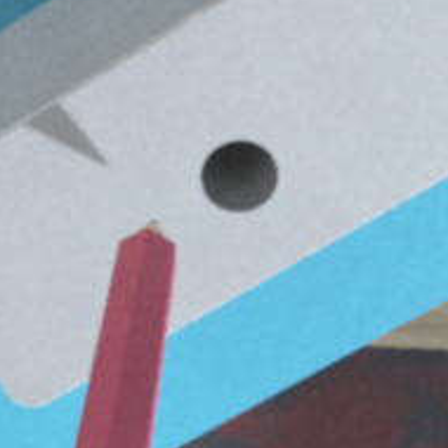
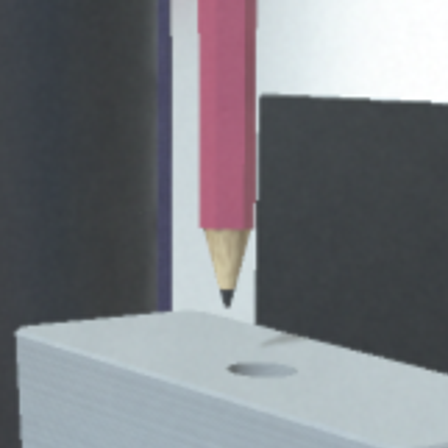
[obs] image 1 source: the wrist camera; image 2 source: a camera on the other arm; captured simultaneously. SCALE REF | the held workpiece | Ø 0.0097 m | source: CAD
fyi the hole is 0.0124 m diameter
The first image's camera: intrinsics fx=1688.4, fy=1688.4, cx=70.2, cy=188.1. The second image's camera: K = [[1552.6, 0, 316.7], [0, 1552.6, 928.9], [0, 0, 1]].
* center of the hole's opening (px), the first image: [239, 176]
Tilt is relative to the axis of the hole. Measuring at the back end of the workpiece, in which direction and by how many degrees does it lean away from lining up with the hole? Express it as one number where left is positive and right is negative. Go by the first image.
+5°
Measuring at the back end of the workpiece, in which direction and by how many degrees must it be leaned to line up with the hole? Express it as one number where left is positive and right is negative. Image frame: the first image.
-5°
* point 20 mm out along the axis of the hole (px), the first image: [248, 227]
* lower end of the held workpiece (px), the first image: [153, 223]
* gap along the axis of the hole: 7.7 mm
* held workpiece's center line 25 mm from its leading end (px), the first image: [140, 292]
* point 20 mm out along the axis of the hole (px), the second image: [265, 244]
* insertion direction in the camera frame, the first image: [0.02, -0.38, 0.93]
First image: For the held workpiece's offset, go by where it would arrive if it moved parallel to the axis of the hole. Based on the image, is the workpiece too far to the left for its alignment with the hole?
Yes
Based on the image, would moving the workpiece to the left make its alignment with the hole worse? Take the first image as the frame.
Yes
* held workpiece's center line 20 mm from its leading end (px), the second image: [227, 182]
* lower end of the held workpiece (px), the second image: [227, 307]
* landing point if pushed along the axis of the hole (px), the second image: [226, 353]
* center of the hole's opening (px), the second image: [262, 369]
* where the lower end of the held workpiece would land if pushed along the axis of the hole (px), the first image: [152, 204]
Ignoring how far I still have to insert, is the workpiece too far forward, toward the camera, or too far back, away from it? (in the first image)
It's too far back.
